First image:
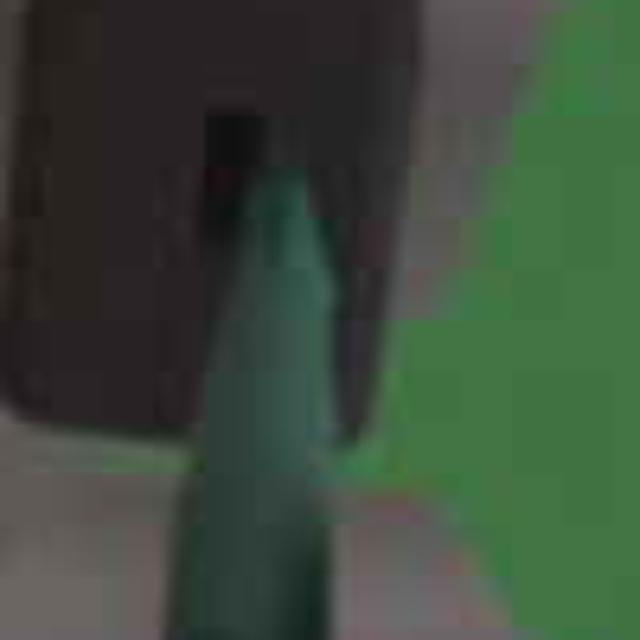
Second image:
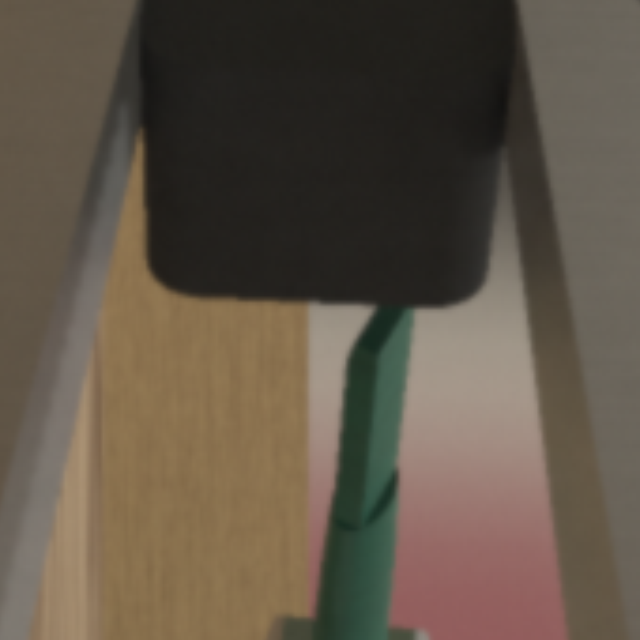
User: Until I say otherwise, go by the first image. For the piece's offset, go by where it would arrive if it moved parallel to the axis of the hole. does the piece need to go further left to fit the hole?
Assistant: yes
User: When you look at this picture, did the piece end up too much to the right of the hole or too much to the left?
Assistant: right
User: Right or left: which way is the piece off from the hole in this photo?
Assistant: It's off to the right.
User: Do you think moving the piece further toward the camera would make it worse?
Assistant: Yes
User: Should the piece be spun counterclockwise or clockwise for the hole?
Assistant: Clockwise
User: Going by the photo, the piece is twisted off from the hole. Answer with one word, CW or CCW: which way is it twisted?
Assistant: CCW
